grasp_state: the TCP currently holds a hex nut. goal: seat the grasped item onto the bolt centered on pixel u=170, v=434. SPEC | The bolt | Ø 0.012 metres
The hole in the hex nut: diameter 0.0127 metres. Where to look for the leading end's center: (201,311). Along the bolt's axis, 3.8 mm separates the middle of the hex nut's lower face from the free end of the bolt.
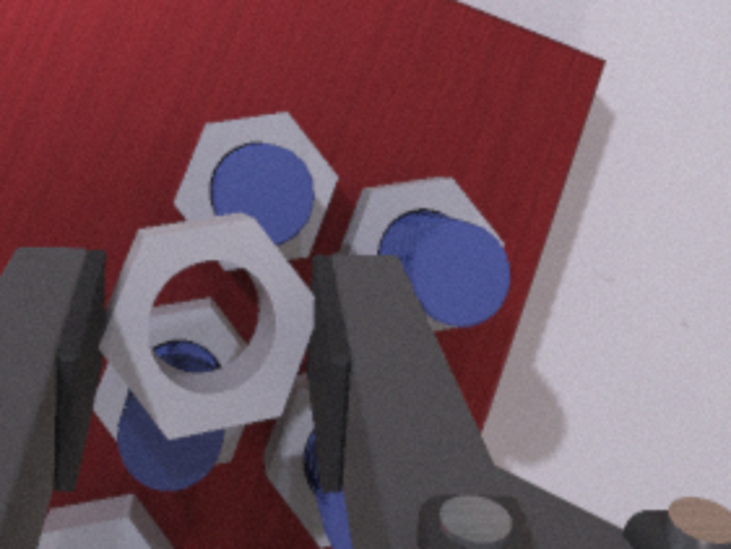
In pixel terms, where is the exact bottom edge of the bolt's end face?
(169,491)
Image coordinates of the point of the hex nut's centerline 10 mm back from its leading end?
(212,326)
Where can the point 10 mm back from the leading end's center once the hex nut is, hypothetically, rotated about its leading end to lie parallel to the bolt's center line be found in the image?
(200,324)
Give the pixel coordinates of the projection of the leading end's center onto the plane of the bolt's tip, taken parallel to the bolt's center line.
(201,306)
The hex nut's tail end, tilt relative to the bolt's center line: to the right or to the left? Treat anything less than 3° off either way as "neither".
right
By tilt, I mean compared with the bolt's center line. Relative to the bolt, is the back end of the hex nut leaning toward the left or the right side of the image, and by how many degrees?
Toward the right side, 6.9 degrees
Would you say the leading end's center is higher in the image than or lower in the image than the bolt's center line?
higher
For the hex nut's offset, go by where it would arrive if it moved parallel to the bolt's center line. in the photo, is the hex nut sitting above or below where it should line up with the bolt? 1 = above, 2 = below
1
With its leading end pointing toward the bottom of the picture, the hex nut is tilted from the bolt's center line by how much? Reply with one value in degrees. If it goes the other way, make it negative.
-0.8
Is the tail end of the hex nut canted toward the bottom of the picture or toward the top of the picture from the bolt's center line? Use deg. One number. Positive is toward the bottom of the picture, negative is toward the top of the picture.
0.8
